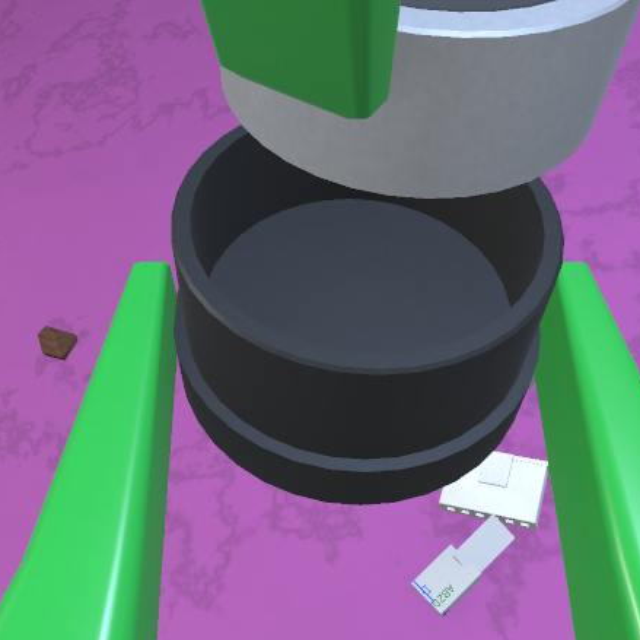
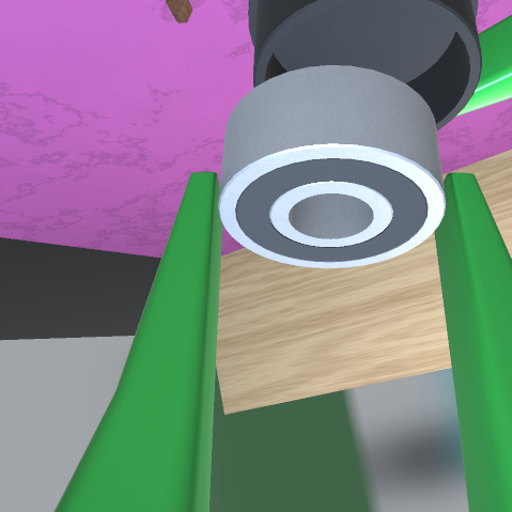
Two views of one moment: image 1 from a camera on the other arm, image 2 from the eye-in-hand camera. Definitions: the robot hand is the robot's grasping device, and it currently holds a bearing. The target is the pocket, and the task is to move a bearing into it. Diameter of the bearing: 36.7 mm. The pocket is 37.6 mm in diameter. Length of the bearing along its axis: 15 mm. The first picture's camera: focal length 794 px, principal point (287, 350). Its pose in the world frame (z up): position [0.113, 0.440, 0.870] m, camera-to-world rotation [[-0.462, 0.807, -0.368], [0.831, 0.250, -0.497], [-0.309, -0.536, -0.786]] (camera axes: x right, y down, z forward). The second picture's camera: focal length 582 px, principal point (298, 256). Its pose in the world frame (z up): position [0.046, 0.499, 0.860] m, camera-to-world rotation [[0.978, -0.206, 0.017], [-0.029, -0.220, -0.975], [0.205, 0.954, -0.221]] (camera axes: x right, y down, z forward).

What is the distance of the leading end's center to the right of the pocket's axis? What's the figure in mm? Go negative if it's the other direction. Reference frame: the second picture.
-7.0
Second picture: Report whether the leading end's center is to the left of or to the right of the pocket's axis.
Left
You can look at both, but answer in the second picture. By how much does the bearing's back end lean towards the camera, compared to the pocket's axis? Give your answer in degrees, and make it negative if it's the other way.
1
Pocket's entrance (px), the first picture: (365, 212)
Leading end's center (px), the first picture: (407, 70)
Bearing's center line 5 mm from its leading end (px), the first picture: (415, 23)
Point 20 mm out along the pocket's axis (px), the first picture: (384, 42)
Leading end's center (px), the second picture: (329, 144)
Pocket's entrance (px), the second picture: (365, 86)
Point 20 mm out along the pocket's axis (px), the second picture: (372, 175)
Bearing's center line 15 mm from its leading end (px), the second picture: (330, 217)
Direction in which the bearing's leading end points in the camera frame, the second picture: [0.01, -0.88, 0.48]
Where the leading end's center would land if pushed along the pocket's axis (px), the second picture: (328, 88)
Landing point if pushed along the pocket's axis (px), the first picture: (393, 174)
